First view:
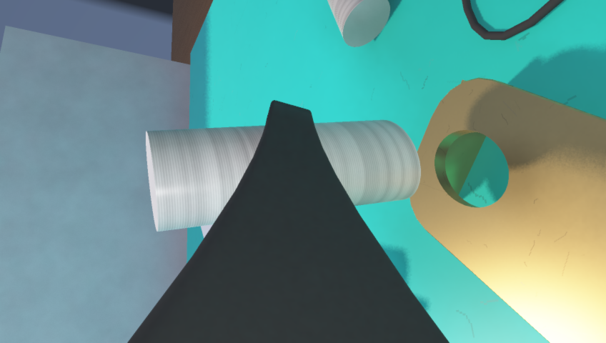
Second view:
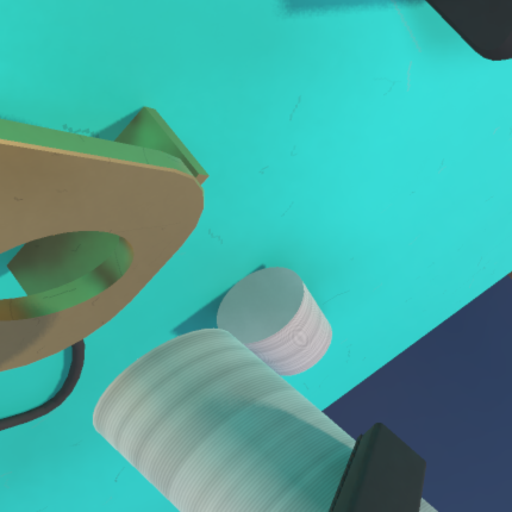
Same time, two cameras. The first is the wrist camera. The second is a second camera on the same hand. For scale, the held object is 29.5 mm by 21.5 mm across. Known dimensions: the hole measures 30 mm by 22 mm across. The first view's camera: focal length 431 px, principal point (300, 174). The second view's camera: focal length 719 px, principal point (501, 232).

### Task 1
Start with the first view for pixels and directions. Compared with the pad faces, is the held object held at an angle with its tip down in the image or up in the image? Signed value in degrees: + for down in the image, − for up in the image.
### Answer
-12
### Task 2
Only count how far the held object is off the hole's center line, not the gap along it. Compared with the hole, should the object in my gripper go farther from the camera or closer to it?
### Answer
It should go closer to the camera.
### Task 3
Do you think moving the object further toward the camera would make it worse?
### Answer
No
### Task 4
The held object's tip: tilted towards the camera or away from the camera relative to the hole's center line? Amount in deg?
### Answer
Towards, 4°
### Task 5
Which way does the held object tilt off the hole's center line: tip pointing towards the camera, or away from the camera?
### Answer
Towards
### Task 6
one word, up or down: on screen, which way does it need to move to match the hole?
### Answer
up
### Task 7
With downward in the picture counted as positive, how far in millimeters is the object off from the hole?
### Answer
+0.8 mm
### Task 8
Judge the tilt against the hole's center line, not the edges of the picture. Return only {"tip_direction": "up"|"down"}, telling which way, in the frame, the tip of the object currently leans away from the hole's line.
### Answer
{"tip_direction": "up"}
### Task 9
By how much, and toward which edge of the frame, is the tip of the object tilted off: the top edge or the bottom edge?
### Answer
11° toward the top edge
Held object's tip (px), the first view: (389, 159)
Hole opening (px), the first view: (468, 167)
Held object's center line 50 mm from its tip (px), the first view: (216, 174)
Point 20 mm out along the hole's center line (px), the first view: (418, 160)
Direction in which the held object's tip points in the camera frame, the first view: [0.93, -0.09, 0.37]
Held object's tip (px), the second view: (171, 381)
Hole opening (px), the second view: (54, 276)
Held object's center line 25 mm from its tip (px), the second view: (279, 479)
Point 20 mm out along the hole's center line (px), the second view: (120, 367)
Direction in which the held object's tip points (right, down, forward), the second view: [-0.79, -0.57, 0.24]
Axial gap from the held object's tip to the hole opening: 26.0 mm
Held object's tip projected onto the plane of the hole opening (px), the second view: (86, 266)
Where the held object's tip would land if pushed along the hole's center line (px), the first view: (454, 168)
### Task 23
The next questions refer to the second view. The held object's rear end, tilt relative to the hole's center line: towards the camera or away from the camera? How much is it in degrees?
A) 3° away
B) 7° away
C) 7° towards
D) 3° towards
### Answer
C
